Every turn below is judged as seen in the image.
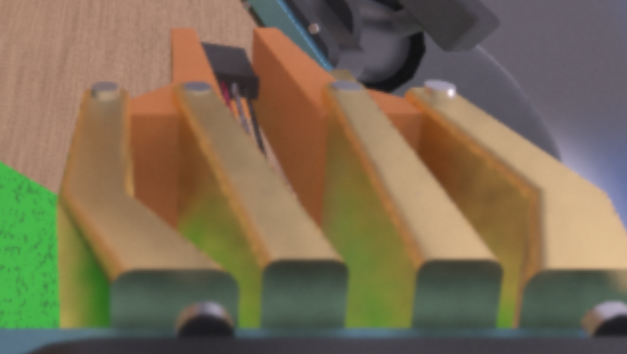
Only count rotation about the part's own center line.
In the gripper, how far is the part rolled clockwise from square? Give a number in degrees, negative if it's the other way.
+8
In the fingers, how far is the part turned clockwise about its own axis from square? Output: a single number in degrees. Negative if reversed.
+8
